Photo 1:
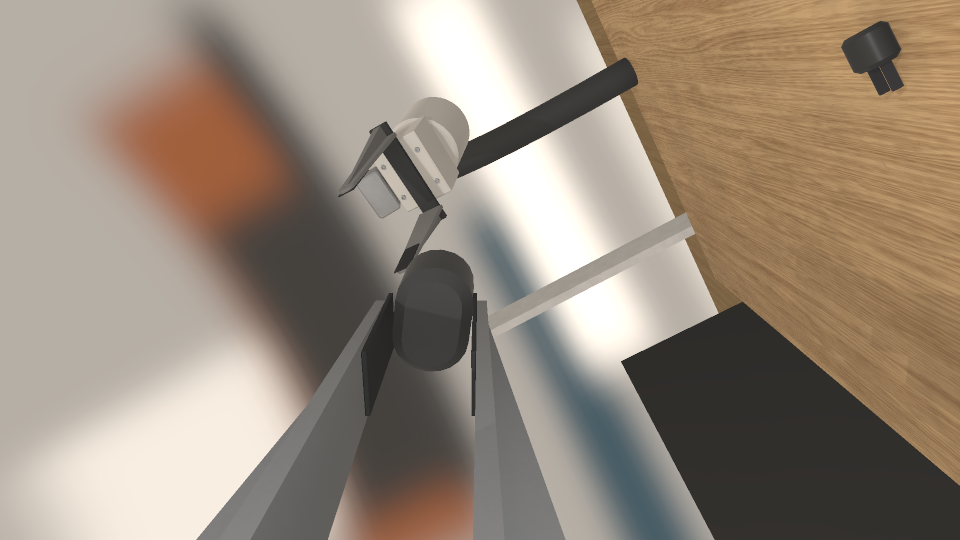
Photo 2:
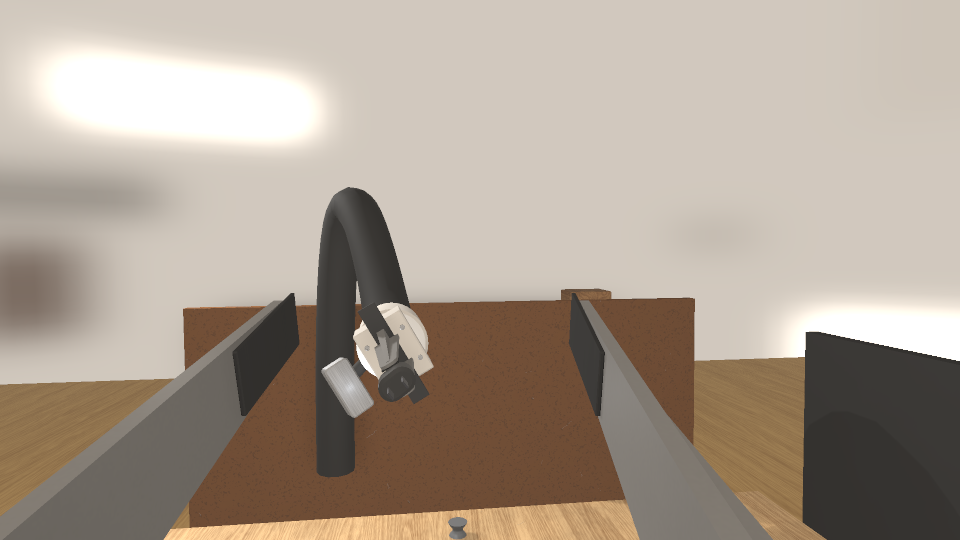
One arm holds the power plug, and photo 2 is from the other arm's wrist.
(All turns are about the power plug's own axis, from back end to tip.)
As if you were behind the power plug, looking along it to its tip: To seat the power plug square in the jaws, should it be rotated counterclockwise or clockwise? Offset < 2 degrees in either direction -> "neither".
counterclockwise

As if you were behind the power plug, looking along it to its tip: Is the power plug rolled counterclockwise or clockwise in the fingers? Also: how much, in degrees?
clockwise, 7 degrees

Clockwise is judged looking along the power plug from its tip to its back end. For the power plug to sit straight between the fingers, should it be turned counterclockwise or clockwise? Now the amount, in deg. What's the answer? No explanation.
clockwise, 7 degrees
